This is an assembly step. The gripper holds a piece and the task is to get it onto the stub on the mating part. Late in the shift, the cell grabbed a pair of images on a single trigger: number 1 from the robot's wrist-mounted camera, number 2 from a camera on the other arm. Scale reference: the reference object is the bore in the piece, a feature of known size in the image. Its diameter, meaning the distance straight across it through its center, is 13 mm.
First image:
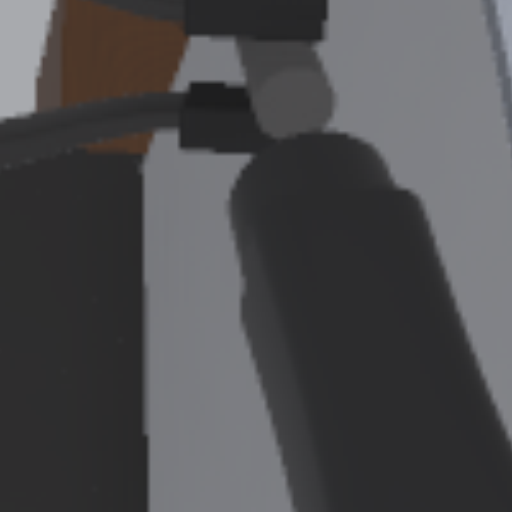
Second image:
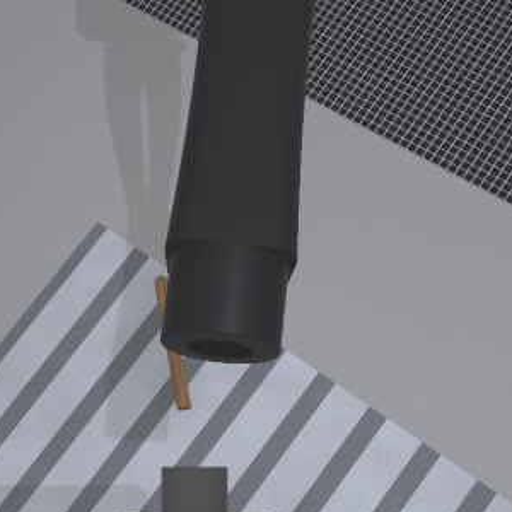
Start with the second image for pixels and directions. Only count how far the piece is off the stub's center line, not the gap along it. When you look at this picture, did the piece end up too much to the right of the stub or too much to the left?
right
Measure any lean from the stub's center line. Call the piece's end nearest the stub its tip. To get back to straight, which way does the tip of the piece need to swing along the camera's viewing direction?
Away from the camera
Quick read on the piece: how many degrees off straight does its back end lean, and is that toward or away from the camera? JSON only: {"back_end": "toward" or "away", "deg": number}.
{"back_end": "away", "deg": 3}
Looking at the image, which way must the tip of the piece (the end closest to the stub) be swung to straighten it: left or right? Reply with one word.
right
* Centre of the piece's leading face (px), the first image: [310, 199]
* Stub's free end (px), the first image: [294, 105]
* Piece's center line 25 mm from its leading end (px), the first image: [346, 311]
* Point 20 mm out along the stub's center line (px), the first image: [315, 163]
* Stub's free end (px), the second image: [194, 467]
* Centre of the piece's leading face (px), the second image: [219, 349]
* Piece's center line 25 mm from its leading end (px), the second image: [233, 222]
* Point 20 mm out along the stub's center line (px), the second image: [194, 358]
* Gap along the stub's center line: 22 mm
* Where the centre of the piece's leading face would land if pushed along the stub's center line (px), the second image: [220, 467]
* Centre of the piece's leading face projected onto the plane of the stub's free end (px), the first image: [289, 133]
